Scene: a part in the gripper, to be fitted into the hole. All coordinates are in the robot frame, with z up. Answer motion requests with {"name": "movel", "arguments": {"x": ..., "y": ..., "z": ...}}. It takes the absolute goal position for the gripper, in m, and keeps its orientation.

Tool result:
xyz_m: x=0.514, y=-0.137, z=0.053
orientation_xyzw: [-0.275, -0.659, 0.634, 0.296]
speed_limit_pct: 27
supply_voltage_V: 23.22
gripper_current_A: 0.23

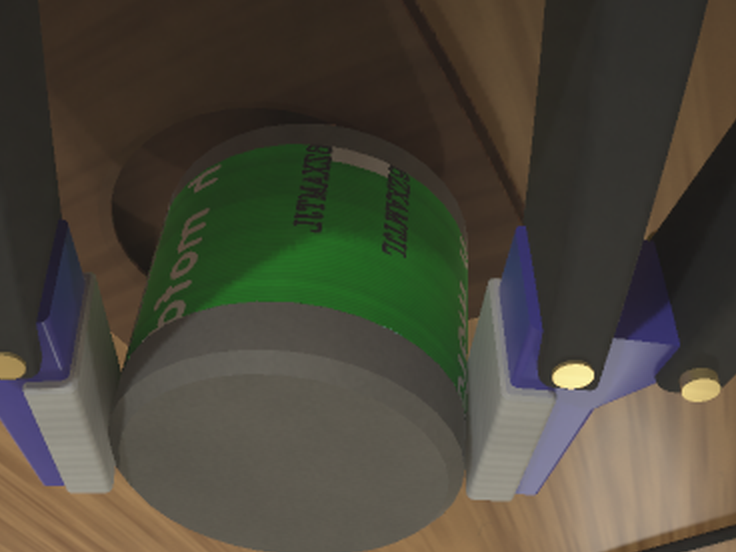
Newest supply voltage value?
23.22 V
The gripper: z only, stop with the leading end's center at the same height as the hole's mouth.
{"name": "movel", "arguments": {"x": 0.514, "y": -0.137, "z": 0.050}}
